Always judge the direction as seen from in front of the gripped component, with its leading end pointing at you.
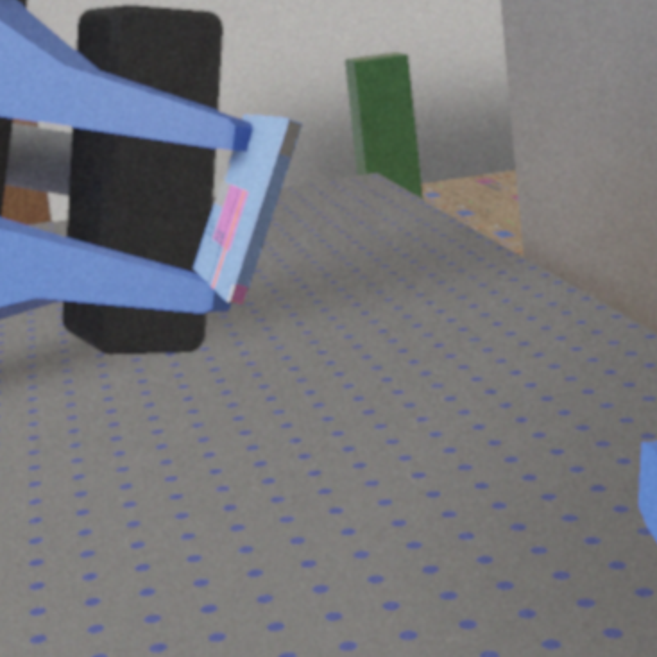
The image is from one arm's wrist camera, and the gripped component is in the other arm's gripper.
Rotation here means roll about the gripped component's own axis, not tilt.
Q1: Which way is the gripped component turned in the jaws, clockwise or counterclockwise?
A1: Clockwise

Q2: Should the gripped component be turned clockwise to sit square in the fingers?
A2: No
